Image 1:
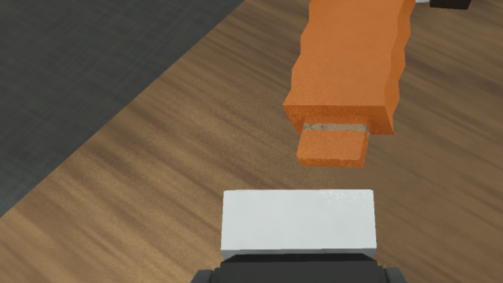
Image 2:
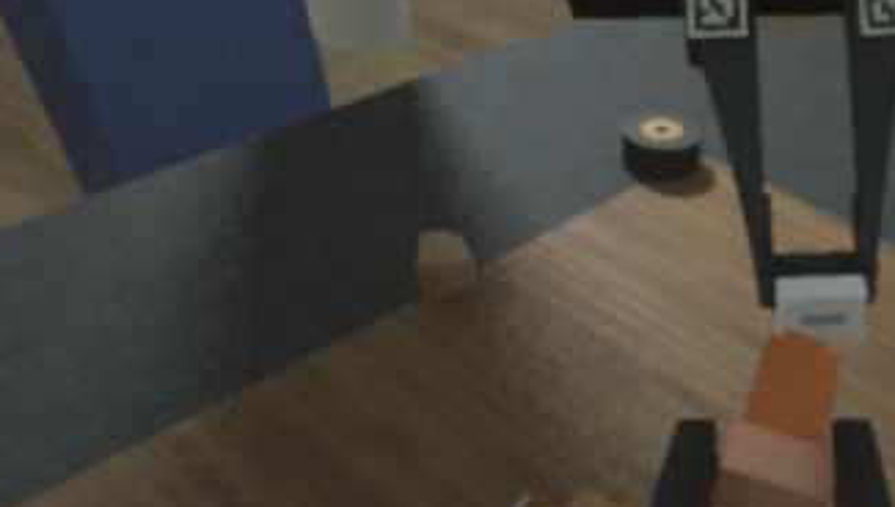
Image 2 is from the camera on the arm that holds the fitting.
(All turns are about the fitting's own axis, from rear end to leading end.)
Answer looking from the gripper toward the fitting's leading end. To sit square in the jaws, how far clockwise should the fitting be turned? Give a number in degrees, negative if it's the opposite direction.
-18
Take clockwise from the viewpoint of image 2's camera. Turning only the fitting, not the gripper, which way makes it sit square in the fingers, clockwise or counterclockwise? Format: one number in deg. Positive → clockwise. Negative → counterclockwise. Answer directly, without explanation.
-18
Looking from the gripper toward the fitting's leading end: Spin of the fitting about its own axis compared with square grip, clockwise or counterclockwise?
clockwise
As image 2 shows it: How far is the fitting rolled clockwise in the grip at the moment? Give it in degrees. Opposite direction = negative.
+18
